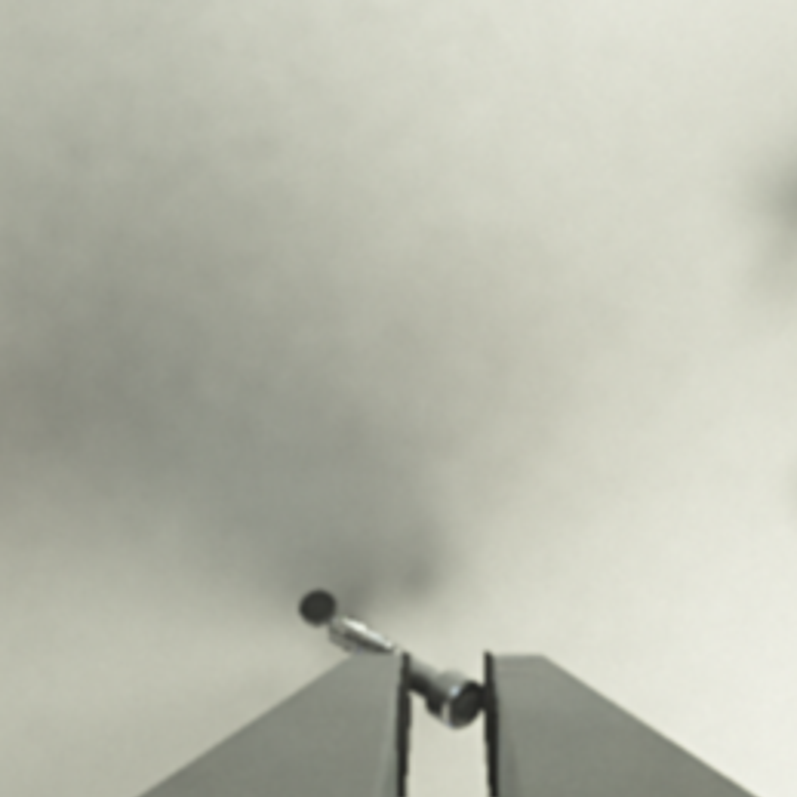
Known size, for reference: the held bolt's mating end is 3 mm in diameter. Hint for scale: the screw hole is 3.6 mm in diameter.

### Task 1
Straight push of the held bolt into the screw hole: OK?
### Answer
No. Tilt the held bolt's rear end 24° left and 16° closer to the camera, pivoting on its tip. Shift the held bolt 1.1 mm left and 2.5 mm closer to the camera. Then guide it straight in.
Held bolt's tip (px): [340, 629]
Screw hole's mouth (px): [318, 608]
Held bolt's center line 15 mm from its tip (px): [442, 691]
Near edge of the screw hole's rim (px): [310, 591]
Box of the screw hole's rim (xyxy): [298, 589, 337, 626]
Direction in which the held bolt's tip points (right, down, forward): [-0.62, -0.29, 0.73]
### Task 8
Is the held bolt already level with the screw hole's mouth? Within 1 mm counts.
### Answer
Yes
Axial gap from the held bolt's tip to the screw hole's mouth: 0.7 mm
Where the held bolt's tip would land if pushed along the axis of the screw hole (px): [338, 626]
